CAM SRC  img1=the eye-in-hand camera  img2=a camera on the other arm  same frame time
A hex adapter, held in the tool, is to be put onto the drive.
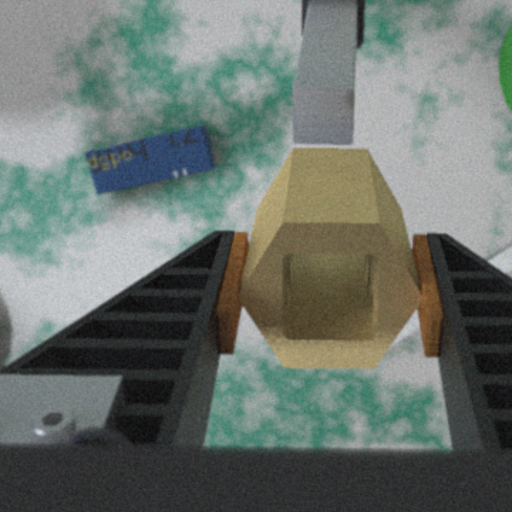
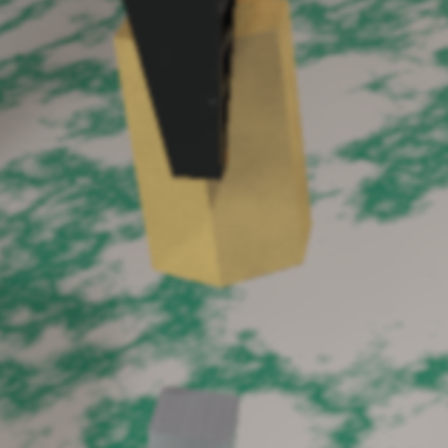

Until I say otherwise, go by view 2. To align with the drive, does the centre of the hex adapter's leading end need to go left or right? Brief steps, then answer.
Leading end at (234, 248), drive at (195, 413)
Gap along the axis ≈ 29.2 mm
Pushed straight on, it lands at (219, 407)
Its miss has a component of 23.6 px right
Scale that way ≈ 6.37 px/mm
Offset = 23.6 / 6.37 = 3.7 mm
=> Left
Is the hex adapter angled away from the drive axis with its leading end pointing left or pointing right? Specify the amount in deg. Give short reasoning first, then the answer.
Leading end at (234, 248)
10 mm back along its center line: (225, 186)
If it were straight, that would be at (239, 188)
The difference has a component of 13.9 px left
At about 6.94 px/mm, that's 13.9 / 6.94 = 2.0 mm
Its tail end leans asin(2.0 / 10) = 12° that way, so its leading end points right
=> Right, 12°
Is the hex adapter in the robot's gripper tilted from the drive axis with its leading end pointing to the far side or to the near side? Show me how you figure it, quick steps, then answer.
If it were straight, the hex adapter would be seen about 60° from end-on
It's seen about 64° from end-on
Its tail end leans 64 - 60 = 4° to the far side, so its leading end points to the near side
=> Near side
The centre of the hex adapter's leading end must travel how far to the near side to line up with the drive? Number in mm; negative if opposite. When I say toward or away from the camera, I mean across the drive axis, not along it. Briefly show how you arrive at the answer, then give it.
View 2: leading end at (234, 248), drive at (195, 413)
View 1: leading end at (329, 207), drive at (323, 117)
Let g be the gap along the axis, d the offset away from view 2's camera, and s the offset to the right in view 2
s ≈ 3.7 mm
In view 2 it looks 24.8 mm out along the axis: 0.81 g + 0.59 d - 0.01 s = 24.8
In view 1 it looks 2.7 mm across the axis (right is positive): 0.98 d + 0.19 s = 2.7
Solving: g = 29.2 mm, d = 2.0 mm
=> 2.0
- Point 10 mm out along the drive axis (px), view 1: (320, 139)
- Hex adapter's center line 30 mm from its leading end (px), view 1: (330, 281)
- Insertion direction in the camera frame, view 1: [0.04, -0.53, 0.84]
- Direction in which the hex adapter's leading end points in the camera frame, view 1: [0.00, -0.35, 0.94]
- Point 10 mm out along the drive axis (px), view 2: (199, 361)
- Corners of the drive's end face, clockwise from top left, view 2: (162, 385), (241, 396), (229, 443), (147, 431)
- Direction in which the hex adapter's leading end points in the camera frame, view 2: [0.07, 0.87, 0.48]
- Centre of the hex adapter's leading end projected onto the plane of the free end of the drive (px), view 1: (334, 132)
